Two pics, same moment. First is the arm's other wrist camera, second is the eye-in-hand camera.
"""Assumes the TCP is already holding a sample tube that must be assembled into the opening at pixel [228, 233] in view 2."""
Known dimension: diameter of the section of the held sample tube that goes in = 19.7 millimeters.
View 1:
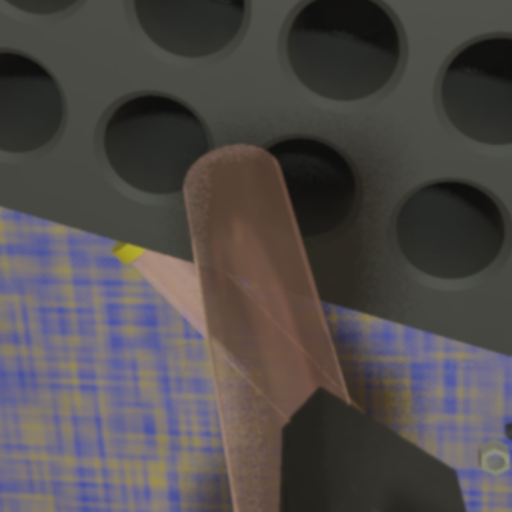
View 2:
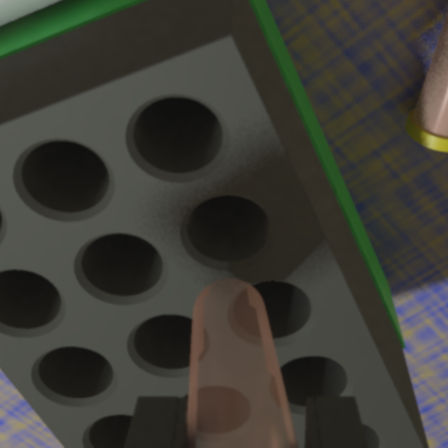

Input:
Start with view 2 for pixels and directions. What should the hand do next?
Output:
Swing the sample tube's back end 2° left and 26° farther from the camera, pivoting on its leading end. Shift the sample tube 15.3 mm closer to the camera. Then guide it straight in.
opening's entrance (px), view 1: [301, 191]
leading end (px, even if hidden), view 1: [232, 179]
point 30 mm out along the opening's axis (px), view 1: [283, 264]
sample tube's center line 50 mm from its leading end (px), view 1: [282, 401]
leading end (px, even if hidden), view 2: [229, 313]
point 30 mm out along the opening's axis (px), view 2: [227, 315]
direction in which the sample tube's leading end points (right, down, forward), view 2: [-0.06, 0.00, 1.00]
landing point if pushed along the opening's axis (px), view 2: [229, 275]
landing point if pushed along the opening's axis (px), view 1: [244, 150]
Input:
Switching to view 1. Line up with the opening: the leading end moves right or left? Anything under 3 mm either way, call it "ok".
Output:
right
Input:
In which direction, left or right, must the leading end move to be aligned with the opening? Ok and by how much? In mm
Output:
right, 14.4 mm
